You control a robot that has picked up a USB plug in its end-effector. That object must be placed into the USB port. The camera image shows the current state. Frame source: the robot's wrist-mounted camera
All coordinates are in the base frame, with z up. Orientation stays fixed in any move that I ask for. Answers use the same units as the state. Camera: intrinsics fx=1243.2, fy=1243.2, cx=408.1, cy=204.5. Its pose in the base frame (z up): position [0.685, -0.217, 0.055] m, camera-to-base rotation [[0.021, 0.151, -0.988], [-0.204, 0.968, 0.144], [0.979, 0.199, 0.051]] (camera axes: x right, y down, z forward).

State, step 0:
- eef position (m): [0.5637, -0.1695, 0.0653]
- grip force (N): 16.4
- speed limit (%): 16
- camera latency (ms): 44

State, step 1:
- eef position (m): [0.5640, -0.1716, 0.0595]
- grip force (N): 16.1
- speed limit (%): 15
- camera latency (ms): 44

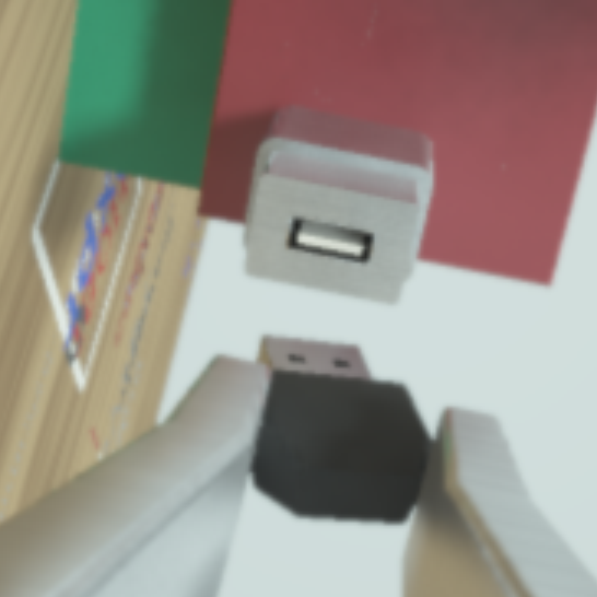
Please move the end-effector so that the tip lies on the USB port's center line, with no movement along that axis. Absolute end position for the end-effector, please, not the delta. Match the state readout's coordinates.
[0.5640, -0.1716, 0.0594]
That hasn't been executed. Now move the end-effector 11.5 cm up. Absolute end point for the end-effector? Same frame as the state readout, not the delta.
[0.5640, -0.1716, 0.1745]
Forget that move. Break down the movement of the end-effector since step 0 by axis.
[0.0003, -0.0021, -0.0058]
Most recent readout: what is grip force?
16.1 N
